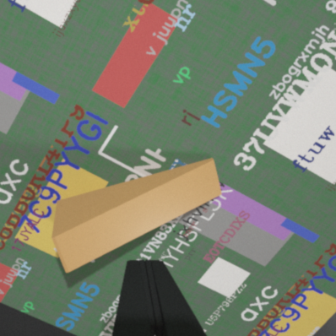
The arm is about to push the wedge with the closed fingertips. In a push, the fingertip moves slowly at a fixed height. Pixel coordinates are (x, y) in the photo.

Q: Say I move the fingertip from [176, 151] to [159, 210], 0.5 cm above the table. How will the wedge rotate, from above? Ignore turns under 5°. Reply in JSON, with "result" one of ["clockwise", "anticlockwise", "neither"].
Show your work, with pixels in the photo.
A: In the photo, it goes mostly down.
The center of mass is at [117, 213]. Projected to the push's height, it's at [116, 206].
The push's line passes right of the center of mass.
Pushing down, right of the center of mass, turns it clockwise.
Answer: {"result": "clockwise"}
